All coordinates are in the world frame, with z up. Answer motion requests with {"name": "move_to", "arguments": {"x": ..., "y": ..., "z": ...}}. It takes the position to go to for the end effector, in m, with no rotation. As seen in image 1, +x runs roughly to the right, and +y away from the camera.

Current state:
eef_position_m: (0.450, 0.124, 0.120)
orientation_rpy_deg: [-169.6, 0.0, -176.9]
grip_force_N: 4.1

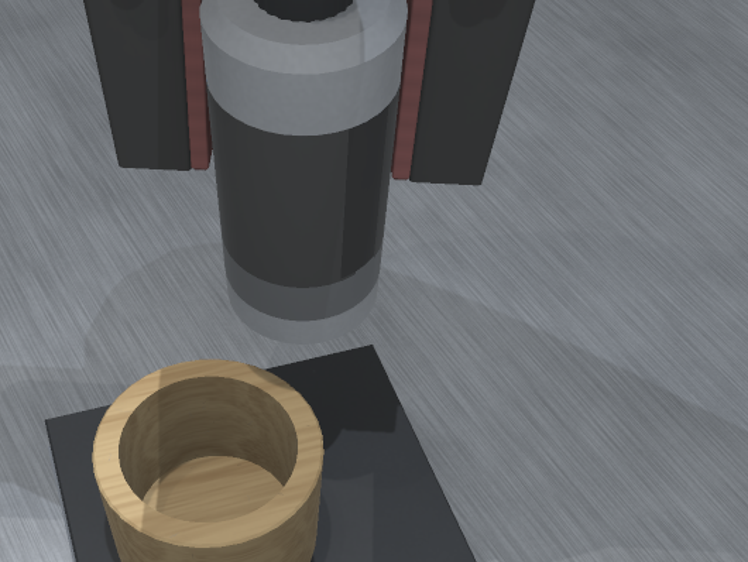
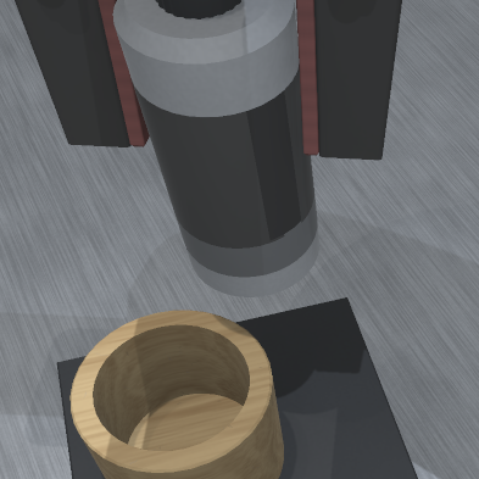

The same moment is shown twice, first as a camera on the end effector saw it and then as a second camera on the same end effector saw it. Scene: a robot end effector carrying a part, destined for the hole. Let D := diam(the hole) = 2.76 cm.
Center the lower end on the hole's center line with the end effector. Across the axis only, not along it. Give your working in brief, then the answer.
Now at (0.450, 0.124, 0.120)
Move by (-0.012, -0.024, 0.000)
x: 0.450 - 0.012 = 0.438
y: 0.124 - 0.024 = 0.100
z: 0.120 + 0.000 = 0.120
Final answer: {"name": "move_to", "arguments": {"x": 0.438, "y": 0.100, "z": 0.120}}
